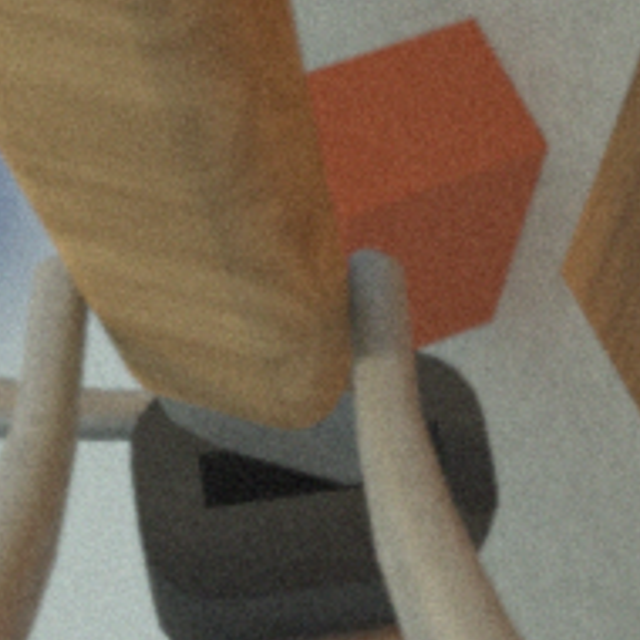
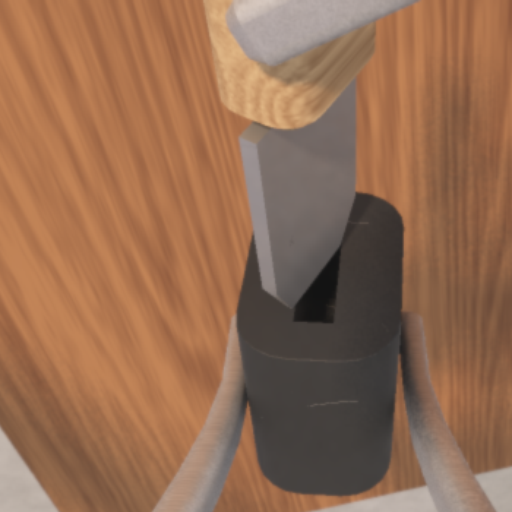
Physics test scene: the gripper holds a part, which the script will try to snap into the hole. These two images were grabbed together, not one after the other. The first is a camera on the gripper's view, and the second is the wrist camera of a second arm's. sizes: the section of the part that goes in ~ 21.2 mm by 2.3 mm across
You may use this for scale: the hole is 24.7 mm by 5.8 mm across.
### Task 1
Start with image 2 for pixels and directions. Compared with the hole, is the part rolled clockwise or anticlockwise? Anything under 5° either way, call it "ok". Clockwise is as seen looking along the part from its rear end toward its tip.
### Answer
Clockwise

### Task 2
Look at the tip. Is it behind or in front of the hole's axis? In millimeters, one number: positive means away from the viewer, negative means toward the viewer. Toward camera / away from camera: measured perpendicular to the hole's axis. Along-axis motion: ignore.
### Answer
-3.6

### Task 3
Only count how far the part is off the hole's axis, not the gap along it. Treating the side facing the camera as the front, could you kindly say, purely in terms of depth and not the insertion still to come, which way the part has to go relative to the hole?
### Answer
Toward the back

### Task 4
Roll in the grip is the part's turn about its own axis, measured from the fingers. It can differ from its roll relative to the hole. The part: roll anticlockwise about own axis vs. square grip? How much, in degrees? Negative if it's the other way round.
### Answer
-19

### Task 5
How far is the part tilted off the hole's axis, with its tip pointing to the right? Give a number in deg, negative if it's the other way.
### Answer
1

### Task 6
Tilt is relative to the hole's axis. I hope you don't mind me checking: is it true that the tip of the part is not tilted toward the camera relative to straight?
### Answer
Yes

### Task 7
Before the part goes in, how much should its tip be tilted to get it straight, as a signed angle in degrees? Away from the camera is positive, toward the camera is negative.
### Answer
-7°
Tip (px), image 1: (284, 460)
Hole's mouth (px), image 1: (322, 464)
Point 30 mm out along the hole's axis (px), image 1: (336, 366)
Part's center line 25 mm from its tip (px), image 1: (255, 385)
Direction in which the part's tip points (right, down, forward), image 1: [0.13, 0.32, 0.94]
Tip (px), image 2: (313, 274)
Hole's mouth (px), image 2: (320, 262)
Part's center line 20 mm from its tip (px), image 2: (306, 177)
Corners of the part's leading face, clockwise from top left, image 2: (333, 242), (340, 245), (292, 308), (285, 305)
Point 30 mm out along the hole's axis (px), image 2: (314, 85)
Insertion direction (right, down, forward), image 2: [0.01, 0.64, 0.77]
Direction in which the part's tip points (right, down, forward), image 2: [0.02, 0.54, 0.84]
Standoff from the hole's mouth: 1.0 mm
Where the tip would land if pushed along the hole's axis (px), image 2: (313, 279)
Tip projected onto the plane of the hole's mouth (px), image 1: (284, 462)

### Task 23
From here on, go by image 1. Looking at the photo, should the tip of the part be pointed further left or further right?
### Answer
It should be pointed further left.

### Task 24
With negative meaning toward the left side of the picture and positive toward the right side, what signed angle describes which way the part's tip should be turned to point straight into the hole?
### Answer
-7°
